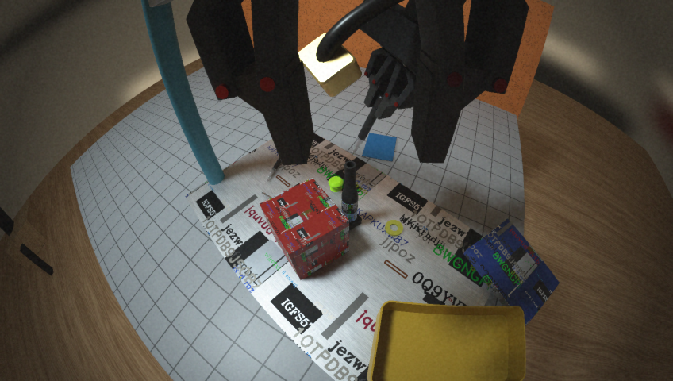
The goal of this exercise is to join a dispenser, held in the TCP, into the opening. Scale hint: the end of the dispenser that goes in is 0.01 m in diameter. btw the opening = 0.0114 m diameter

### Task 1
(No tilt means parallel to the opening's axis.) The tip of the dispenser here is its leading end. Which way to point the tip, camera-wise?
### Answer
Toward the camera.
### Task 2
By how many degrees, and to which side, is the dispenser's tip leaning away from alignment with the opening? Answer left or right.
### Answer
18.8 degrees, left
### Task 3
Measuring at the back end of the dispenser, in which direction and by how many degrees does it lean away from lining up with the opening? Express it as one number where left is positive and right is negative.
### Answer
-18.8°
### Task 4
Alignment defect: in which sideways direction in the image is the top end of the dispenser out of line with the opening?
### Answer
Right
